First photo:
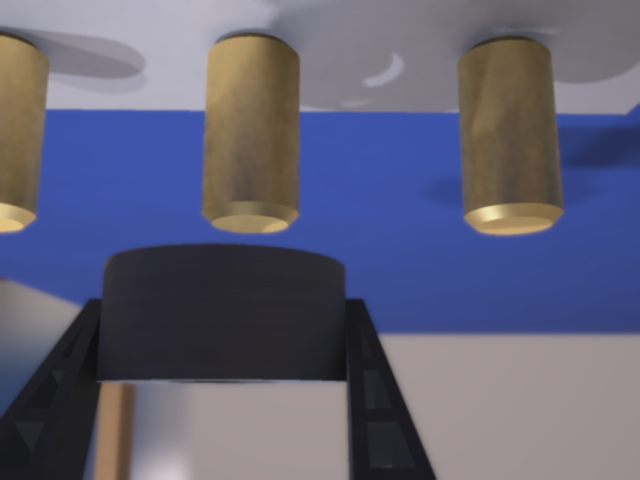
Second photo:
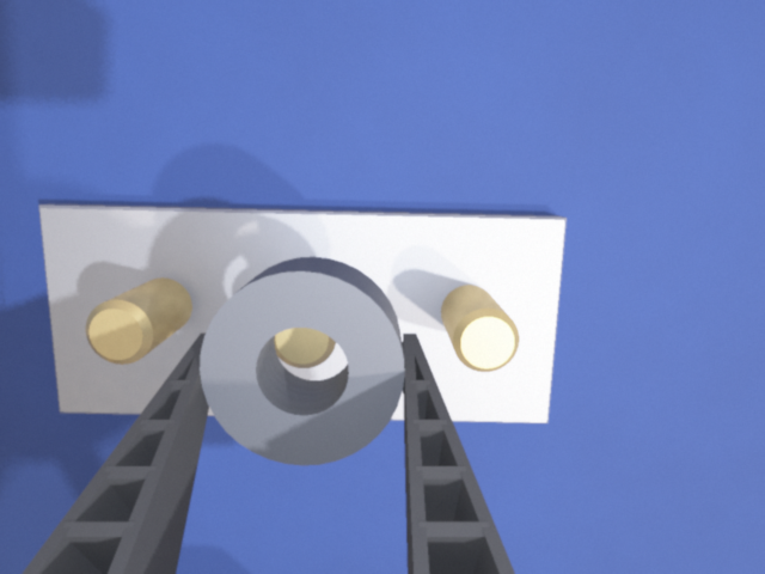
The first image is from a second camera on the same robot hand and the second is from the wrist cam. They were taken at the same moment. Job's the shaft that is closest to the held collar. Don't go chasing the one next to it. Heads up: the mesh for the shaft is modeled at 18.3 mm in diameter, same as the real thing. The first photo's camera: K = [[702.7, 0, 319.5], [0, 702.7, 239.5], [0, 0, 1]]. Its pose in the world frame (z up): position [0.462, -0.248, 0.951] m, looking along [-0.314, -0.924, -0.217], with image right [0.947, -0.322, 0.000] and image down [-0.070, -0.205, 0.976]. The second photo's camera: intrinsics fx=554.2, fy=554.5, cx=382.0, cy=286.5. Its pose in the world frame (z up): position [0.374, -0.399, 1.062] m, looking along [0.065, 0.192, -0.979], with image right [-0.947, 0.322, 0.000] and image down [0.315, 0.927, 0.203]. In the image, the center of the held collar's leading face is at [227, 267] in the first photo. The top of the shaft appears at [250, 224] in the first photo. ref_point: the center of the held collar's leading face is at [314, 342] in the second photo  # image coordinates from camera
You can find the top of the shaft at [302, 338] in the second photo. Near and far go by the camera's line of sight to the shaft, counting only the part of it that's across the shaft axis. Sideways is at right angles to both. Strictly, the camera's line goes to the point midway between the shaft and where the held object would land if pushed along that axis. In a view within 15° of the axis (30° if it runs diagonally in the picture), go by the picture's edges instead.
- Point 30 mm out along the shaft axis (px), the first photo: [246, 387]
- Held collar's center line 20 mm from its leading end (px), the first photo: [224, 376]
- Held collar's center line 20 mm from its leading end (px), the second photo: [302, 370]
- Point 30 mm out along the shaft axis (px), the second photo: [282, 379]
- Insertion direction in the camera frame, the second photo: [0.00, -0.20, 0.98]
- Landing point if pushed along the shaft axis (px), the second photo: [317, 333]
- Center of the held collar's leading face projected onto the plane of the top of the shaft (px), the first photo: [228, 226]
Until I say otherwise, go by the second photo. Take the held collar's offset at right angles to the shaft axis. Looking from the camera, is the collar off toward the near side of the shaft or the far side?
Near side
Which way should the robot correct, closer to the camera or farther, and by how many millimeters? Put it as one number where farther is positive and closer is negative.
+3 mm
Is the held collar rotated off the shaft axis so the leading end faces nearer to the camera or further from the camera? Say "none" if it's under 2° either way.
none
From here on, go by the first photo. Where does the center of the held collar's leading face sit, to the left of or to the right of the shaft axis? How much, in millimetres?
Left, 4 mm
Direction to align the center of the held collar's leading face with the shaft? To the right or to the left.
Right
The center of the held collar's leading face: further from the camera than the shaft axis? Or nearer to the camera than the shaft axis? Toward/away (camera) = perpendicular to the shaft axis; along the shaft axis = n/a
Further
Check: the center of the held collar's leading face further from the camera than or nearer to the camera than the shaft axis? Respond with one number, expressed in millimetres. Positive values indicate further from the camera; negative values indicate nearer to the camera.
2
